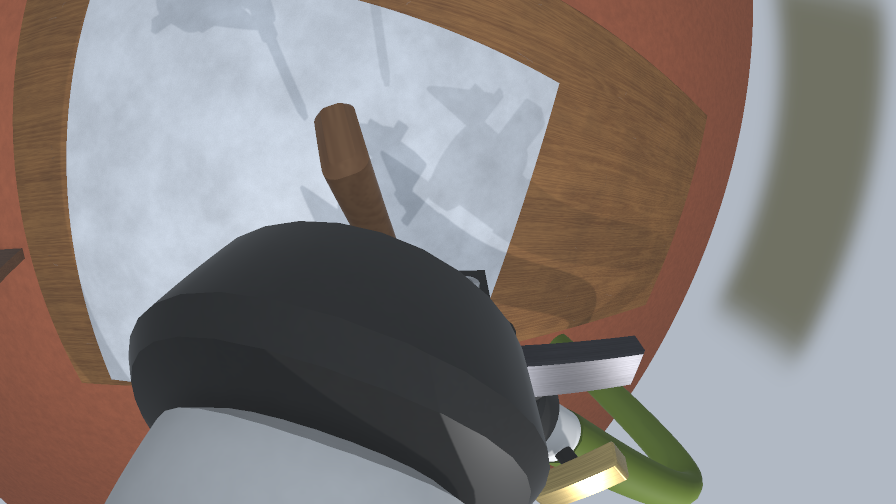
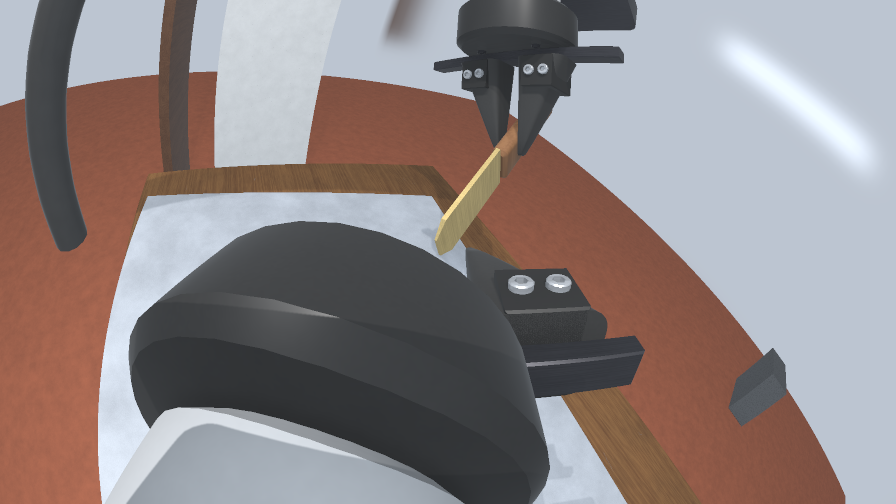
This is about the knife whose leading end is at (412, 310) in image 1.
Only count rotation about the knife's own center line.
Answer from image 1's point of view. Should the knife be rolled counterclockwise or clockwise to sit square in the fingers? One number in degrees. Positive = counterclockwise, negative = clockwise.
-20
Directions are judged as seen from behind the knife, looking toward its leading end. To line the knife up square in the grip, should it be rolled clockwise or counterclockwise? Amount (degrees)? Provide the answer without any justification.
20° clockwise
